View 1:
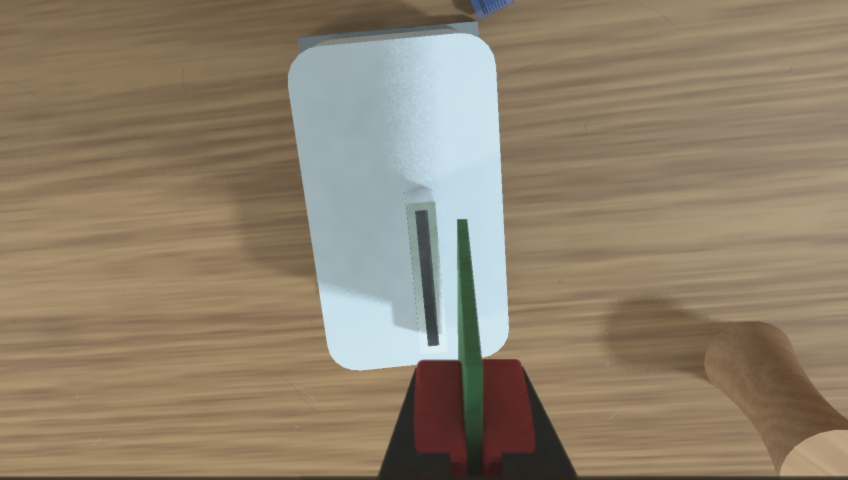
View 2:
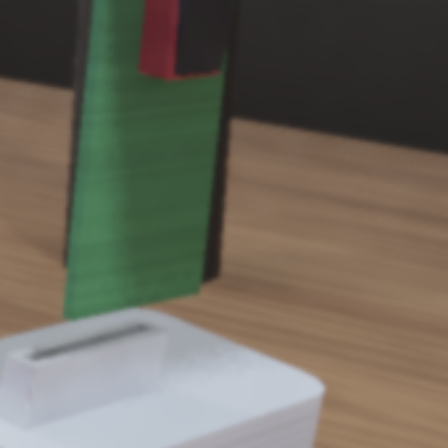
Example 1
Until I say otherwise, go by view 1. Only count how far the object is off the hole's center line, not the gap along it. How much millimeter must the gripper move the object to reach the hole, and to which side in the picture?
8.1 mm to the left
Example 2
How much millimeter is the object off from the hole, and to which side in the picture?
8.1 mm to the right
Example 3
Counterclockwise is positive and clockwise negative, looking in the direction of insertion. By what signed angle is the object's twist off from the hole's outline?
-4°
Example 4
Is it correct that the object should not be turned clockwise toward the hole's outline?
Yes
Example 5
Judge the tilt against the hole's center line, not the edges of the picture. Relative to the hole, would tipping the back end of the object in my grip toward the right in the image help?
Yes
